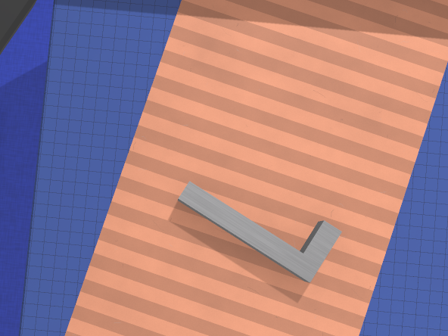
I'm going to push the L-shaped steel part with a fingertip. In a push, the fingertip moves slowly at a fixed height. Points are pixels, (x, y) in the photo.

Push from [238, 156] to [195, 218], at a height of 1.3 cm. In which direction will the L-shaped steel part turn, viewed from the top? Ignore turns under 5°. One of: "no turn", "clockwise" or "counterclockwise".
counterclockwise
